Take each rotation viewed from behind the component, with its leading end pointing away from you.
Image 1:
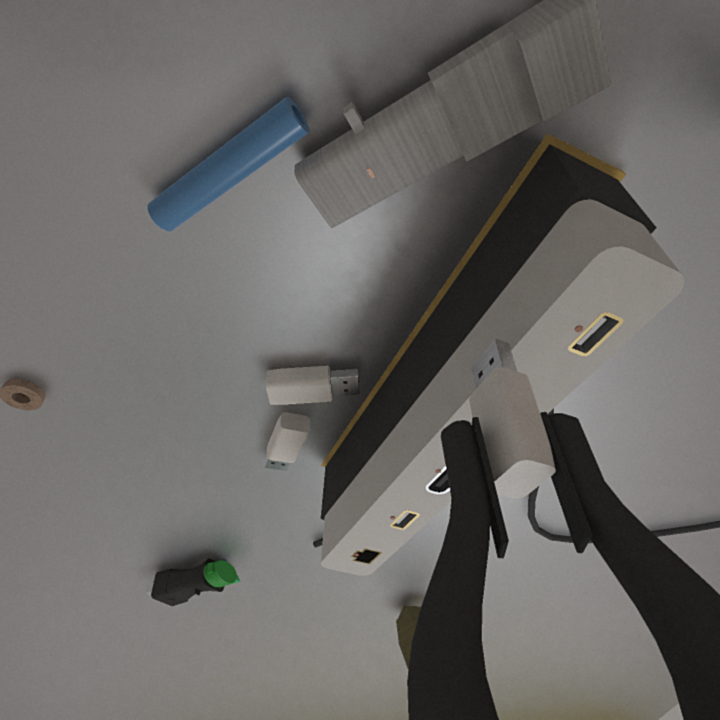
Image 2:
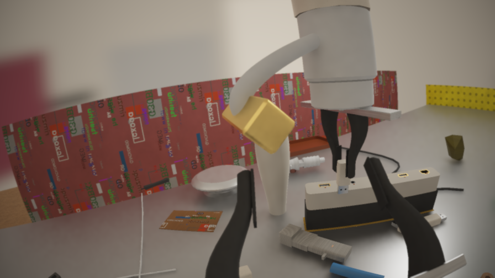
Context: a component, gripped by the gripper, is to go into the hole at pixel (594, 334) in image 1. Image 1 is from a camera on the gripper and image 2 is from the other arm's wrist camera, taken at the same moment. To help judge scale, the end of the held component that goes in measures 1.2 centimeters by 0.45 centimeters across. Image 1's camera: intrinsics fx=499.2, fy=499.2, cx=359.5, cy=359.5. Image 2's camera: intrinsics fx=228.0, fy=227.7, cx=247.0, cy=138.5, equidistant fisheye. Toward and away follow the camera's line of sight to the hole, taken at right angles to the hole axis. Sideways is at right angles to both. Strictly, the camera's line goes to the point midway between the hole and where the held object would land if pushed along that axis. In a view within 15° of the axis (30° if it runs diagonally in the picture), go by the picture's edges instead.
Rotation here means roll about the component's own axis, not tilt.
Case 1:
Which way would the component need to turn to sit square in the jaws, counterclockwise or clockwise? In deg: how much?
27.5 degrees counterclockwise
